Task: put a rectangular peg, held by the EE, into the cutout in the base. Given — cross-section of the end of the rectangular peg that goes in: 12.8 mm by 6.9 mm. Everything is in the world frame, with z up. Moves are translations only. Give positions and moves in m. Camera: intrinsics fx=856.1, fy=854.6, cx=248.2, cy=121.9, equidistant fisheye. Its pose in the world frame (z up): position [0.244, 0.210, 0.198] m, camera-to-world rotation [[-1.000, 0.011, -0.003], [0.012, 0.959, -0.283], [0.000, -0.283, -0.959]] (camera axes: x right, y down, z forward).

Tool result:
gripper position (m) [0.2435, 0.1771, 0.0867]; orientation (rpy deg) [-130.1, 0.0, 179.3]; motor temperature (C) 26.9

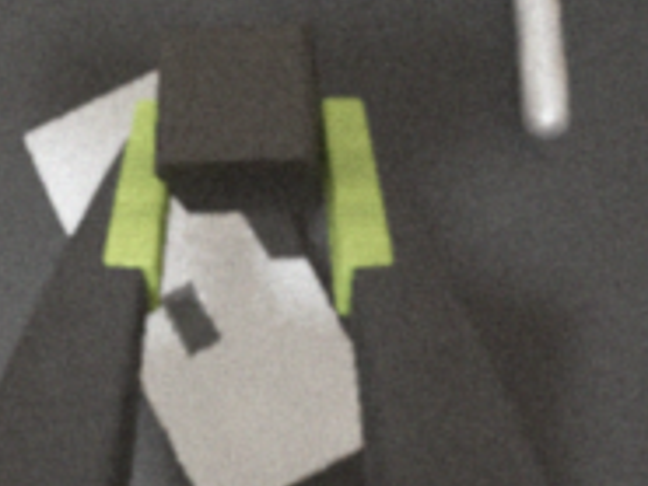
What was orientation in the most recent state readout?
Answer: [-130.1, 0.0, 179.3]

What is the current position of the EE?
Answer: [0.2435, 0.1771, 0.0867]

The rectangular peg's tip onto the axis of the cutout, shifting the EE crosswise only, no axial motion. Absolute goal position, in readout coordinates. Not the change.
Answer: [0.2629, 0.1937, 0.0867]
